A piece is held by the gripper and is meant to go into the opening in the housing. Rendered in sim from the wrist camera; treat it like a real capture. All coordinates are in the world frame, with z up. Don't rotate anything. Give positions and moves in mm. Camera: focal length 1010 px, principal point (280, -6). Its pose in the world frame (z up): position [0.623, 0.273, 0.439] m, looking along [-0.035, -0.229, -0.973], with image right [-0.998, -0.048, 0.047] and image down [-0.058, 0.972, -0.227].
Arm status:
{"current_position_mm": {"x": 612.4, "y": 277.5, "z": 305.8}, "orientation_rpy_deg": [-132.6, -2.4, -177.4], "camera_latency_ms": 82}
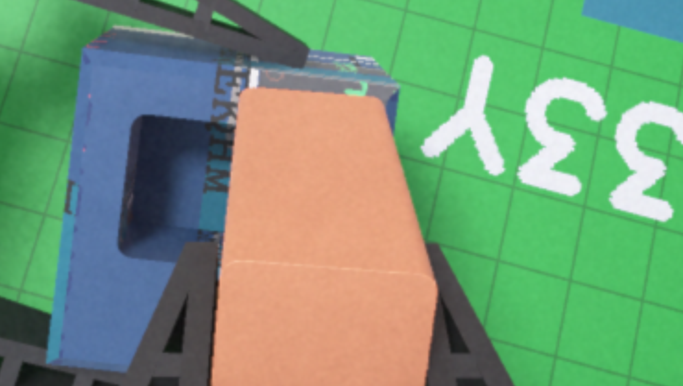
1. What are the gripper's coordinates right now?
{"x": 612.4, "y": 277.5, "z": 305.8}
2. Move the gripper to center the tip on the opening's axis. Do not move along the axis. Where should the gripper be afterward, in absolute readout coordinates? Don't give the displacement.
{"x": 629.5, "y": 284.3, "z": 303.8}
